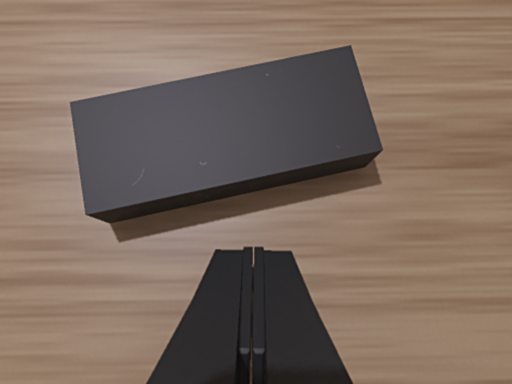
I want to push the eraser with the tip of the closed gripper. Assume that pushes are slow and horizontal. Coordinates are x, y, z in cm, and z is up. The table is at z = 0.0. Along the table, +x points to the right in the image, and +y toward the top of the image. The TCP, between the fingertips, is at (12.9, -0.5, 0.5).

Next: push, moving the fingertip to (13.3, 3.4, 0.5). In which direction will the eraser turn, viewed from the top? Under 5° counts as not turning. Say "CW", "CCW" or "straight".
CCW

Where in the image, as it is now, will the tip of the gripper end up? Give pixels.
(272, 99)
